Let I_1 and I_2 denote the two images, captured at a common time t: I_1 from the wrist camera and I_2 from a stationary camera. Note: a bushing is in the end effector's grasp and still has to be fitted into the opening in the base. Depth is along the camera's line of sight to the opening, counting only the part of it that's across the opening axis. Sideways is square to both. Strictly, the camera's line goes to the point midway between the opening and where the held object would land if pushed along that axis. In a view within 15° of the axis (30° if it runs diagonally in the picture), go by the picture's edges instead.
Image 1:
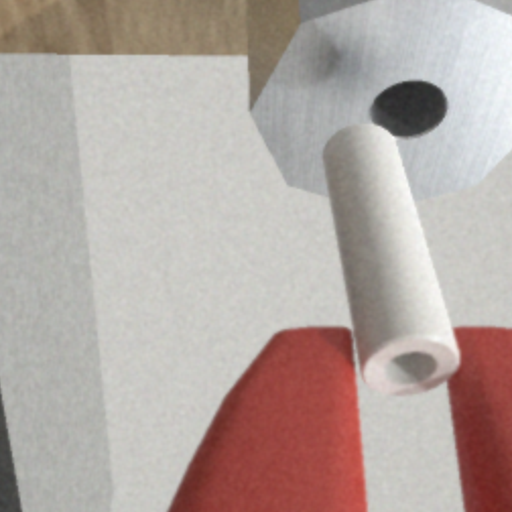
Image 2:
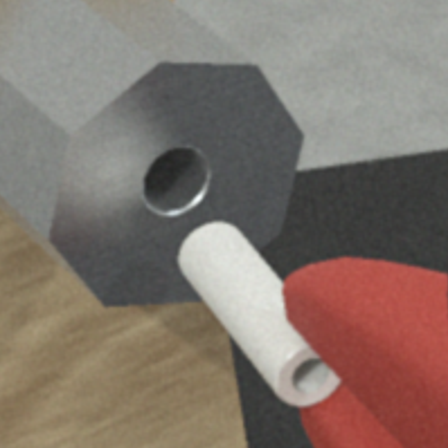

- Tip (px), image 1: x=359, y=154
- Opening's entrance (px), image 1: x=407, y=111
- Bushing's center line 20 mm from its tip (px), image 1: x=389, y=279
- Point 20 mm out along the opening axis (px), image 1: x=434, y=237
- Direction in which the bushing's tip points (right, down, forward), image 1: [-0.06, -0.70, 0.71]
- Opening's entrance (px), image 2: x=176, y=180
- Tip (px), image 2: x=212, y=253
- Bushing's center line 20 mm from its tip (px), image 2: x=274, y=330
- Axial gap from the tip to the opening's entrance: 7.9 mm
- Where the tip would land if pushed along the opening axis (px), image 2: x=181, y=226
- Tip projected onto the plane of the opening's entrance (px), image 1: x=352, y=108
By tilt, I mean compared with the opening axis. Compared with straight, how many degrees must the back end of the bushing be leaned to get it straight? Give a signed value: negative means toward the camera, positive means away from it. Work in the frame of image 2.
+5°
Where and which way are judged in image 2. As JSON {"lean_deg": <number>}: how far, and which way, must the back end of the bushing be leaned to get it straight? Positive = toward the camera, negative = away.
{"lean_deg": -5}
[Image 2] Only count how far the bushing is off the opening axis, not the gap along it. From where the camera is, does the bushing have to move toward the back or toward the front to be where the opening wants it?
front
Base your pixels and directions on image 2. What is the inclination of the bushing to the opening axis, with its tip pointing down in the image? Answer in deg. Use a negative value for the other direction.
-6
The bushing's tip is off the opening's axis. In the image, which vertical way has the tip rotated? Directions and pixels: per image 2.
Up
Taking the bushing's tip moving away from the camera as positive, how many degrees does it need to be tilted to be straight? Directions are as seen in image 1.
-7°
